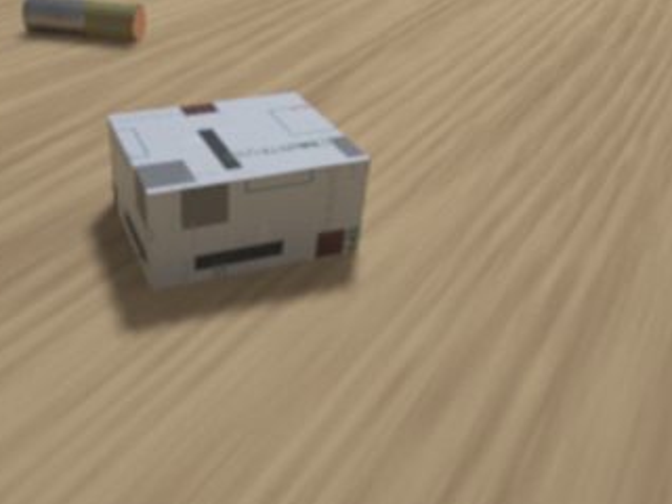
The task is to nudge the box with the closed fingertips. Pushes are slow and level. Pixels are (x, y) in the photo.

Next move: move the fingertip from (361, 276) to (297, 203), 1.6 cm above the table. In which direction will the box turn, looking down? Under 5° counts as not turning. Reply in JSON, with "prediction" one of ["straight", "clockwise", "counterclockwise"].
{"prediction": "counterclockwise"}
